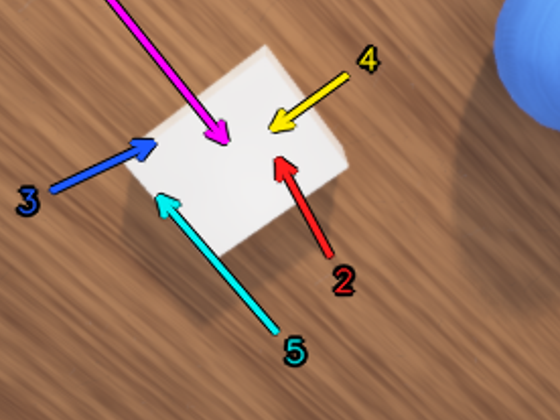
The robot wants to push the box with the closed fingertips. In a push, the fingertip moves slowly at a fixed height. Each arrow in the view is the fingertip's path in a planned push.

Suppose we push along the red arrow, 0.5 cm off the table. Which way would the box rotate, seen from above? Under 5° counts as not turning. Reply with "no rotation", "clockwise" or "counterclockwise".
counterclockwise
